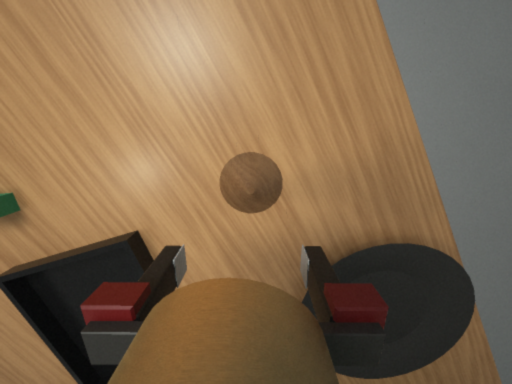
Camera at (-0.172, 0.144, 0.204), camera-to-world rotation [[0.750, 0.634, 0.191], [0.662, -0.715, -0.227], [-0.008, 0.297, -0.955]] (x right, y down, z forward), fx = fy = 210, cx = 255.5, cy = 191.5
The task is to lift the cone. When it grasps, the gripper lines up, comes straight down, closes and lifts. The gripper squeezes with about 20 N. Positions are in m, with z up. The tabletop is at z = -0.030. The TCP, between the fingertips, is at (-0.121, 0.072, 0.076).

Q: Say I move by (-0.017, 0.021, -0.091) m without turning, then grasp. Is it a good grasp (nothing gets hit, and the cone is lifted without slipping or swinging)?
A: No

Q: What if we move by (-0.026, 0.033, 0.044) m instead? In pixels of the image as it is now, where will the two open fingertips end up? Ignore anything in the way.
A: (150, 233) and (332, 233)

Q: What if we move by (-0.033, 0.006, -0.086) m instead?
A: (190, 187) and (266, 187)

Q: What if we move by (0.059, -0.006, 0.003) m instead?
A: (243, 309) and (351, 310)

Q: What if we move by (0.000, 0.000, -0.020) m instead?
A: (194, 241) and (295, 242)

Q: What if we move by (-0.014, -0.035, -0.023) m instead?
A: (156, 258) and (253, 258)

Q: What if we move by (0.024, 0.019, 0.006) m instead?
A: (228, 264) and (347, 264)

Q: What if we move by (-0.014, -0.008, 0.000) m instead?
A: (163, 253) and (279, 253)
